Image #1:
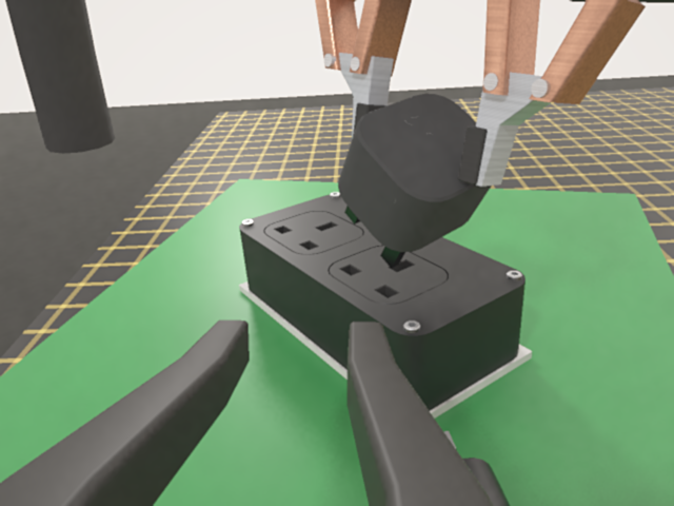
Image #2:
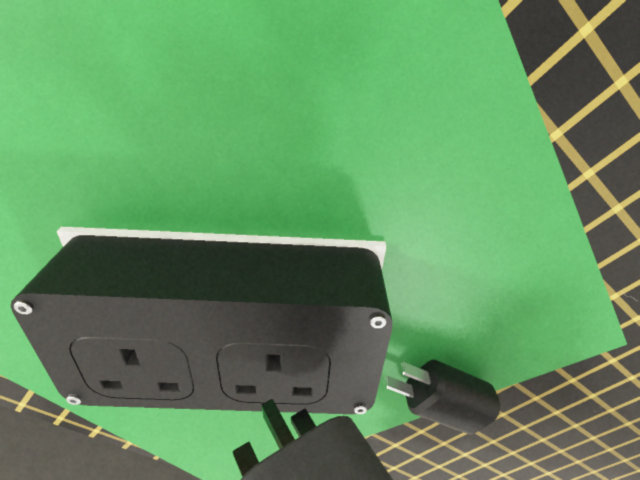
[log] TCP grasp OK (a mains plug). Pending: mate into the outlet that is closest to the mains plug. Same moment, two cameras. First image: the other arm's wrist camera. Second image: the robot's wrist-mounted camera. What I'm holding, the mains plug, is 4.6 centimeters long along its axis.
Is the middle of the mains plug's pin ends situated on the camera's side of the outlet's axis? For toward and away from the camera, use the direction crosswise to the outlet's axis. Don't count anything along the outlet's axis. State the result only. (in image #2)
yes
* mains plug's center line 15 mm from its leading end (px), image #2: (290, 459)
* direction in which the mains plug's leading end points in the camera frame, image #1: [-0.21, 0.55, 0.80]
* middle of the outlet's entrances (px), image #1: (387, 272)
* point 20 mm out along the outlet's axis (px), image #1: (385, 224)
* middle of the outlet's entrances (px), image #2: (274, 375)
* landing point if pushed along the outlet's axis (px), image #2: (274, 372)
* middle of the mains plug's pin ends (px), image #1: (390, 229)
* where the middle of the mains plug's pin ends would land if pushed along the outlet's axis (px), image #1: (390, 270)
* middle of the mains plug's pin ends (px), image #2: (268, 417)
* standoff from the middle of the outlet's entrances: 18 mm
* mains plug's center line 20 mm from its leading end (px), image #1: (406, 195)

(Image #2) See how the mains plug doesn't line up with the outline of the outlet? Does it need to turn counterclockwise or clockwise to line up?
clockwise

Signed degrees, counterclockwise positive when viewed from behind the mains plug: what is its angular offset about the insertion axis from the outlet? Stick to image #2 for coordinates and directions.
+3

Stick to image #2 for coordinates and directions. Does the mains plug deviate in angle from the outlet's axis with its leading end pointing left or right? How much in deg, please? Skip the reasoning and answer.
33° left
